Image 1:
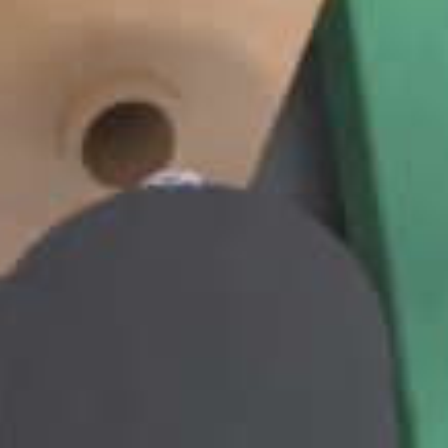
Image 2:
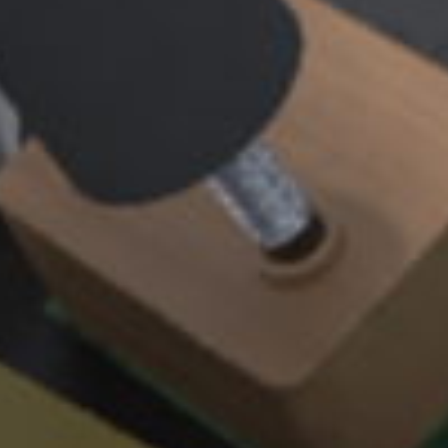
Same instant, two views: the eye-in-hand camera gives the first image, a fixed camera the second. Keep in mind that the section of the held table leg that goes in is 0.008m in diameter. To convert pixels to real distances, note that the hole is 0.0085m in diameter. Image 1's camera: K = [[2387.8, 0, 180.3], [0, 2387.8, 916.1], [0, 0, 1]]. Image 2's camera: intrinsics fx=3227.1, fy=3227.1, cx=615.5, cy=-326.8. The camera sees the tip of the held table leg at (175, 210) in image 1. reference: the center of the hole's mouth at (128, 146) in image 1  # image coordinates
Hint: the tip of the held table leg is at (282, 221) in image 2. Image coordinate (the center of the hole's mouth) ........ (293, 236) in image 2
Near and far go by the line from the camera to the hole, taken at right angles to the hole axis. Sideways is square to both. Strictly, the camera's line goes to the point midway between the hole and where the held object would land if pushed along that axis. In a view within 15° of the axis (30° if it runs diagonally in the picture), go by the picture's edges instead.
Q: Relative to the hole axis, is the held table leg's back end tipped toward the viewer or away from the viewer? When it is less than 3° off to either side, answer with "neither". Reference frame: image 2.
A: away
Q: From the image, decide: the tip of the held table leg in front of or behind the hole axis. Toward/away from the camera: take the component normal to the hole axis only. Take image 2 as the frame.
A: in front
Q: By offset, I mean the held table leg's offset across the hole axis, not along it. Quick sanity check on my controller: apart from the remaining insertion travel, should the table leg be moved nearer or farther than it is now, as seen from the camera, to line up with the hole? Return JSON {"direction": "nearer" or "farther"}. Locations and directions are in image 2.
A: {"direction": "farther"}
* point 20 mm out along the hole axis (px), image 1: (186, 269)
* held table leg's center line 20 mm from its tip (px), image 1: (183, 342)
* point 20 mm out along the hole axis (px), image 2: (238, 134)
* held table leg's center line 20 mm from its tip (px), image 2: (196, 113)
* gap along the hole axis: 7 mm
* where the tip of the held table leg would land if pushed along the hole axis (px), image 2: (301, 256)
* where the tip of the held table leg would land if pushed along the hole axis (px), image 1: (155, 168)
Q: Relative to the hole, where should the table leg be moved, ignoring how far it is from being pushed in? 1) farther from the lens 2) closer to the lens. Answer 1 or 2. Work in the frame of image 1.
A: 2
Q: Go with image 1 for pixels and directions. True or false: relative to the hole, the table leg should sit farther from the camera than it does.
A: False
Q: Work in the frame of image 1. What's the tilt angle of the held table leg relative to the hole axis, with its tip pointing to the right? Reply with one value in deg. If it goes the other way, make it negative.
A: 11
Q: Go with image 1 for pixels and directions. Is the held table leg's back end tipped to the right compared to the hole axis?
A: no
